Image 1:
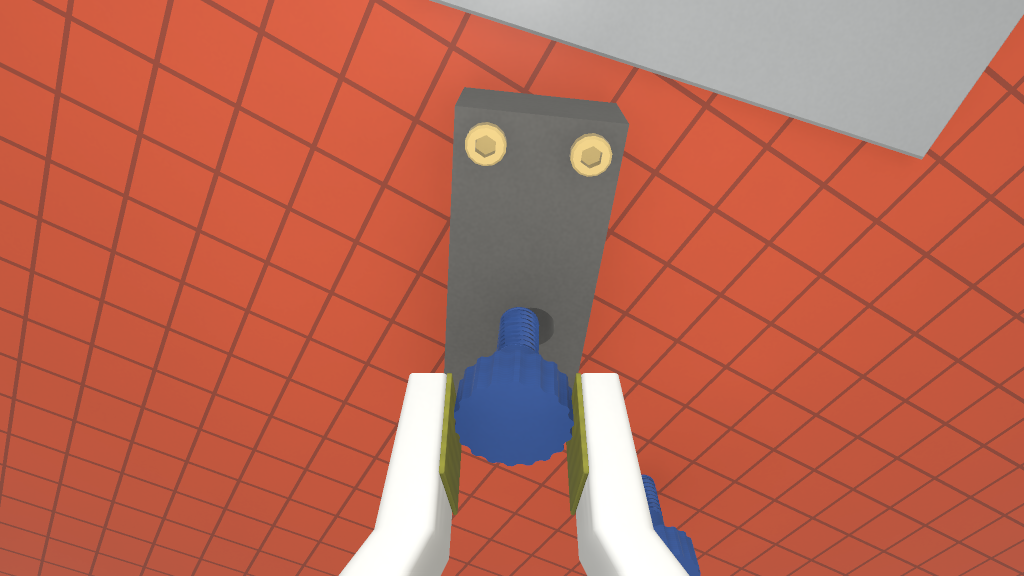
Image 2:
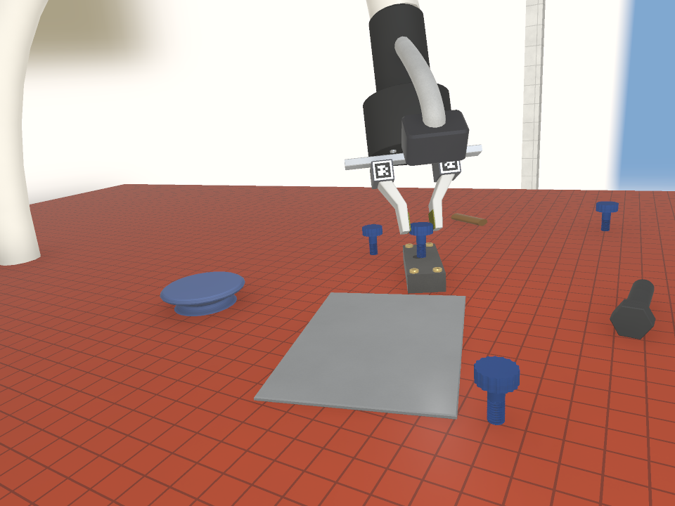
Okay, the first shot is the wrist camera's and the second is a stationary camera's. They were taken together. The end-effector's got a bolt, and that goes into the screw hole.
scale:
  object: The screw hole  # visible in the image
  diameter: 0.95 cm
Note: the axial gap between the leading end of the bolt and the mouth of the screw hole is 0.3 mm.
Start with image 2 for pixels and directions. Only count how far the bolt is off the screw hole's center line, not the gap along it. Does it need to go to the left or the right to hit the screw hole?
left
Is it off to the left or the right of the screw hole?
right
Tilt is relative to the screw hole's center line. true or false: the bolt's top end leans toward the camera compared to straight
false
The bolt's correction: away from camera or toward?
Away from the camera.
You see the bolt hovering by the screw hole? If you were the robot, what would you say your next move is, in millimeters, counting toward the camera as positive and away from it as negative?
-1 mm
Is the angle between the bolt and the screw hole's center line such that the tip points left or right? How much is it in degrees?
1° left
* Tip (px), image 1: [519, 322]
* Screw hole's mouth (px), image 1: [531, 327]
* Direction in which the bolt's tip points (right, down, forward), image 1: [0.05, -0.54, 0.84]
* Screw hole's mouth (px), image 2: [418, 256]
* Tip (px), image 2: [421, 256]
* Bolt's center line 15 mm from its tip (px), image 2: [421, 239]
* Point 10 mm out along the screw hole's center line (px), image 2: [417, 245]
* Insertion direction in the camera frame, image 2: [0.08, 0.95, 0.30]
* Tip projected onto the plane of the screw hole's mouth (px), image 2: [421, 257]
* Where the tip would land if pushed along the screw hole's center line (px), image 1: [519, 321]
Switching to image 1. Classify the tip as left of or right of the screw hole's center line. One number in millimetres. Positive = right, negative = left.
-2
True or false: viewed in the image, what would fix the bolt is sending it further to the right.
True
